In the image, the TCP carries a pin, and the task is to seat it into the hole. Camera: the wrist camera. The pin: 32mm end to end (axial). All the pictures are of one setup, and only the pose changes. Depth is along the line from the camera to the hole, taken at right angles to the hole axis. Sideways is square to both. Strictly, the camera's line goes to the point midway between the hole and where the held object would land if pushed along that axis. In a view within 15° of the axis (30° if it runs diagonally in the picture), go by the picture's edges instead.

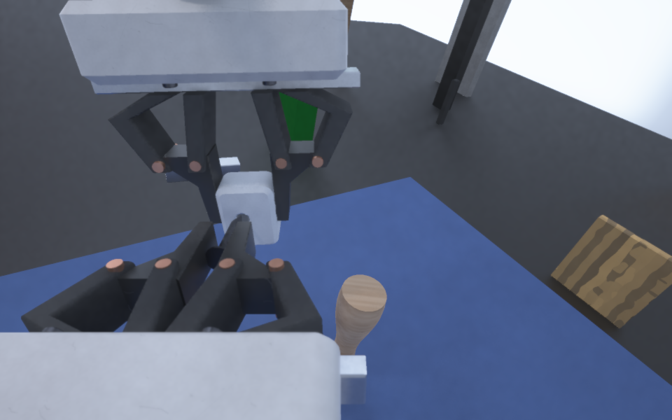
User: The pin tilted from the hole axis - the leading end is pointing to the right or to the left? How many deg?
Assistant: 5.0° right

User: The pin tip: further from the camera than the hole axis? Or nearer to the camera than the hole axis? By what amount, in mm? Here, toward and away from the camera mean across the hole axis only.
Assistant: 3.1 mm nearer

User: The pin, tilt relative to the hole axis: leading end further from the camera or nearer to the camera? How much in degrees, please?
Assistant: 2.8° further

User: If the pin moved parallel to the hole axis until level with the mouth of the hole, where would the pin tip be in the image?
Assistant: (241, 214)

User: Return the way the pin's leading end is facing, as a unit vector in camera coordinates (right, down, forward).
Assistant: [0.01, -0.49, 0.87]

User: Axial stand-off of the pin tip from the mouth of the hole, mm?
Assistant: 1.3 mm

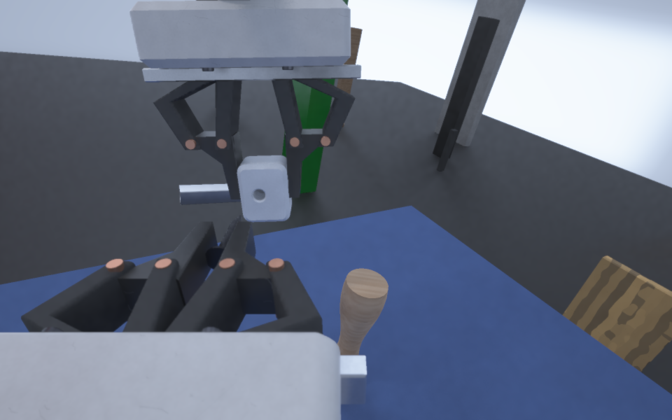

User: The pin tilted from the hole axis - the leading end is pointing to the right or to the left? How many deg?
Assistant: 1.2° right

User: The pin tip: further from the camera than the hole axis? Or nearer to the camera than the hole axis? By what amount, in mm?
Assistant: 0.1 mm nearer

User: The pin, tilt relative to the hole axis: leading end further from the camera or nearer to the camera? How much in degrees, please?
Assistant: 4.6° nearer

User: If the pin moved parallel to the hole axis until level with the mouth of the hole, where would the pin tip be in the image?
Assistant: (251, 192)

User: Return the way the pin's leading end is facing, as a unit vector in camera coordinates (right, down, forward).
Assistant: [0.01, -0.49, 0.87]

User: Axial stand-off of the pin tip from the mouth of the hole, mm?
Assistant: 26.9 mm

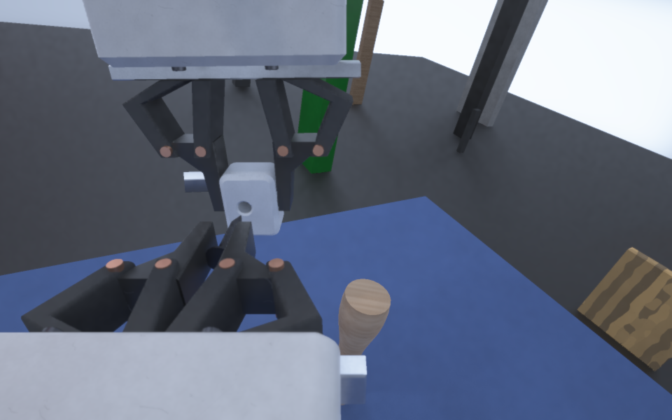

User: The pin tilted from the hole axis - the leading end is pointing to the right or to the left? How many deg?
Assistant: 0.0°

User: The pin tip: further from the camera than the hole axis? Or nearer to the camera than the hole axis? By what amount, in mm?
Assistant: 0.0 mm

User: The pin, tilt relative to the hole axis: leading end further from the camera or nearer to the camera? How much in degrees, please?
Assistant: 0.0°

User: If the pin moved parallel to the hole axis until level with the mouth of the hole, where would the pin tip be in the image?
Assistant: (244, 208)

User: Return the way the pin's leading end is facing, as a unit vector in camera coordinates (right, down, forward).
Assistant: [0.01, -0.49, 0.87]

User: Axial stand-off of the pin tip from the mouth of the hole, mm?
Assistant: 6.8 mm

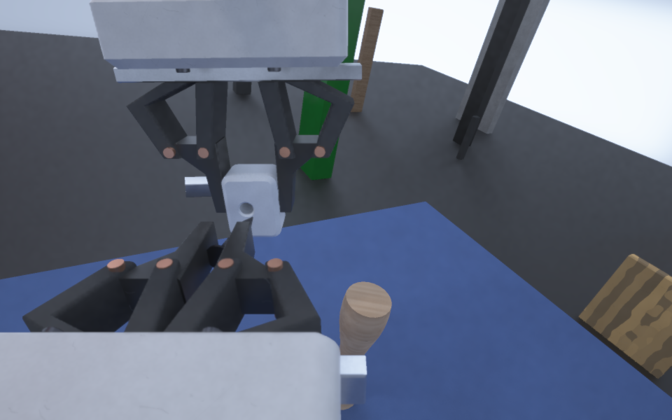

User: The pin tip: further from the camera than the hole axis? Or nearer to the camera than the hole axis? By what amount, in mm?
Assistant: 2.4 mm nearer

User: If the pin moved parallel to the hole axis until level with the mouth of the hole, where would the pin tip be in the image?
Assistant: (256, 209)

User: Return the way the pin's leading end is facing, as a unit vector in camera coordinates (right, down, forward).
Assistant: [0.18, -0.46, 0.87]

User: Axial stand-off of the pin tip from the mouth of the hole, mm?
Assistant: 7.8 mm

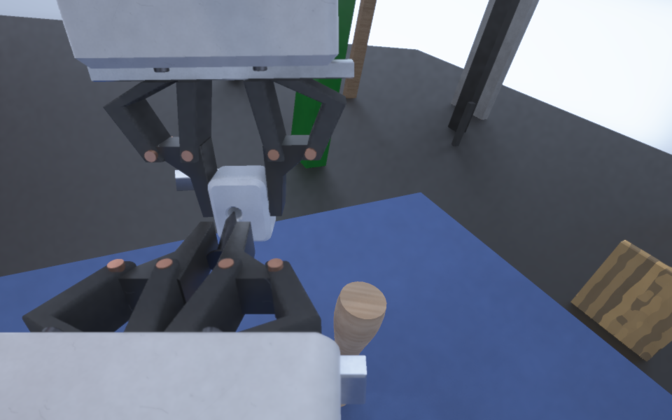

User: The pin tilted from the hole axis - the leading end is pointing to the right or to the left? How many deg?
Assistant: 6.3° left

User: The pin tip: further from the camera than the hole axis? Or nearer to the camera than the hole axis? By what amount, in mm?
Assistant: 1.1 mm nearer

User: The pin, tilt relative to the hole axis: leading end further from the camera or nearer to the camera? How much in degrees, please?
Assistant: 2.3° nearer

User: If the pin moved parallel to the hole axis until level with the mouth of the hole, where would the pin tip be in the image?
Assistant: (233, 211)

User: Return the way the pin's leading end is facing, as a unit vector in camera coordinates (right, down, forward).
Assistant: [-0.08, -0.58, 0.81]

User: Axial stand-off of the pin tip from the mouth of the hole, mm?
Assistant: 0.2 mm
